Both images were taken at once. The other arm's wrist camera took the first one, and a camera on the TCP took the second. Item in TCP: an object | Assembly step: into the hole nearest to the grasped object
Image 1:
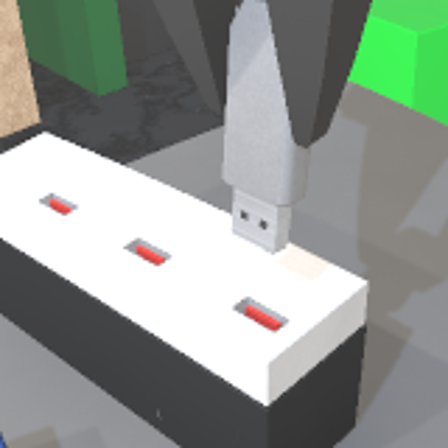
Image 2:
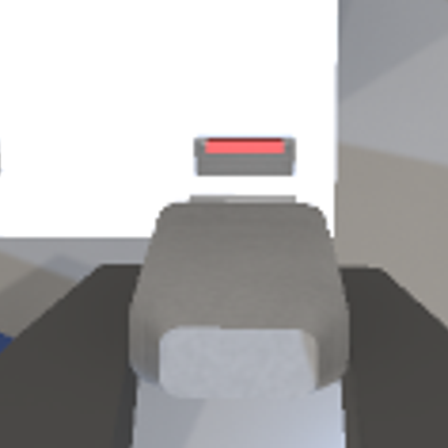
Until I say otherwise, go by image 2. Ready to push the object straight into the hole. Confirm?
No. Tilt the object's back end 8 degrees away from the viewer, pivoting on its tip. Then slide it straight in.
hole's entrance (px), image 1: (260, 314)
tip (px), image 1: (258, 241)
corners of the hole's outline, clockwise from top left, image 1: (232, 308), (247, 297), (289, 320), (274, 332)
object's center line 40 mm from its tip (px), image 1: (273, 54)
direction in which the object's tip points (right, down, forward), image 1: [-0.01, 0.76, 0.64]
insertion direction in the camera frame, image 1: [0.09, 0.69, 0.72]
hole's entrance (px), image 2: (244, 156)
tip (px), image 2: (242, 213)
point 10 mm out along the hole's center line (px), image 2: (244, 184)
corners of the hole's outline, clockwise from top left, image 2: (194, 137), (295, 136), (295, 175), (194, 175)
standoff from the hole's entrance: 20 mm
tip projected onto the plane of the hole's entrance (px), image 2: (243, 155)
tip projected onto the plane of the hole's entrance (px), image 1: (260, 313)

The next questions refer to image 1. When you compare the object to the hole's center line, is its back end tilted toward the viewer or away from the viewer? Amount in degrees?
away, 6 degrees

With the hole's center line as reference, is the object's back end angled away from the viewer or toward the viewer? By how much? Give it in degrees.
away, 6 degrees

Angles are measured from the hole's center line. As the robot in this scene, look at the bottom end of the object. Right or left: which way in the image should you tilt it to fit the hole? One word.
right
